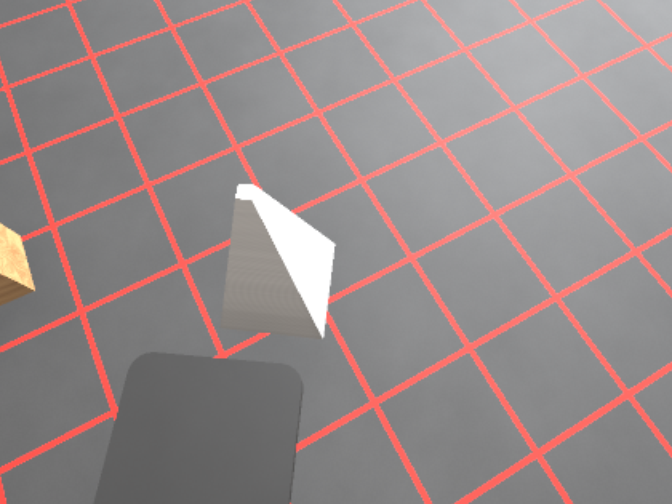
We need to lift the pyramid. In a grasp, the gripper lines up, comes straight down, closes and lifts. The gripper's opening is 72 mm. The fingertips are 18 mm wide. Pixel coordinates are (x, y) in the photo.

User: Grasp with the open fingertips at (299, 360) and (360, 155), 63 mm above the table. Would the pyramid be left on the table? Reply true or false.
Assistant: true
